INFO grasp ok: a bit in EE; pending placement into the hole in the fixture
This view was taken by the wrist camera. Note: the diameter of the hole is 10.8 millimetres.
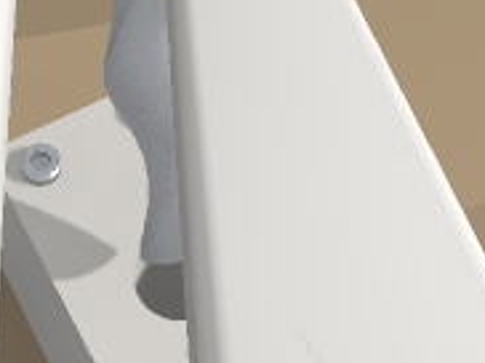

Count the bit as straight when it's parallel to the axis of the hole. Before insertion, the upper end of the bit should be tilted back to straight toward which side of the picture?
Right
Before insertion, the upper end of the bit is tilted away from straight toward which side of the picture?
Left
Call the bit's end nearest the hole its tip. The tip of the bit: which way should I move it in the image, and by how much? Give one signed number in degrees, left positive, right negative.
13°
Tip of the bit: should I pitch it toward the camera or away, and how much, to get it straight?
Away, 18°
